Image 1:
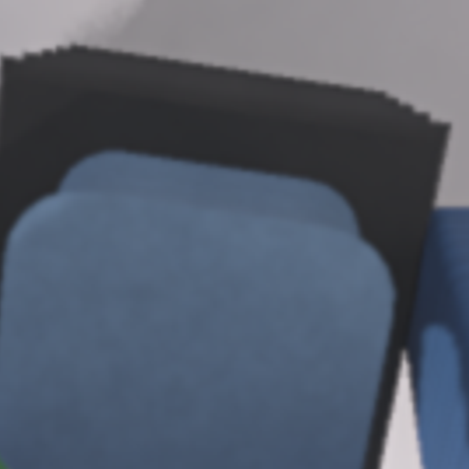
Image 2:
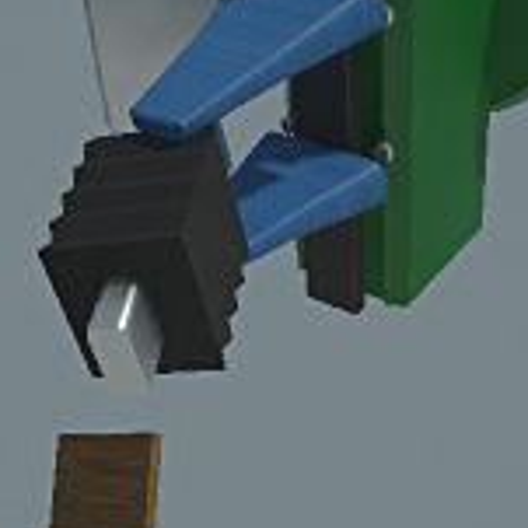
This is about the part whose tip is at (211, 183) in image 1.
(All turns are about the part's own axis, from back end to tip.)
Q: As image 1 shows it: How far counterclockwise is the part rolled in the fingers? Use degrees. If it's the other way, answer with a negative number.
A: -7.7
